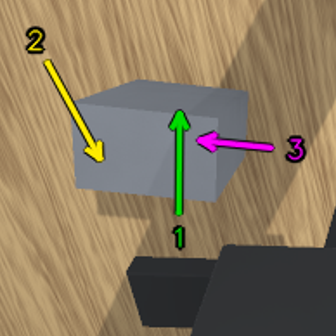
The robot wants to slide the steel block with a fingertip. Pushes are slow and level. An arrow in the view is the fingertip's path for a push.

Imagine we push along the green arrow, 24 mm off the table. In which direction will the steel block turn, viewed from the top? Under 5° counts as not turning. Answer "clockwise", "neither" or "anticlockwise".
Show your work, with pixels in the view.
The push goes from (178, 213) to (179, 113).
In the view, it goes mostly up.
The center of mass is at (172, 133). Projected to the push's height, it's at (179, 128).
The push's line passes through the center of mass.
Pushing up, through the center of mass, slides it with almost no turn.
Answer: neither
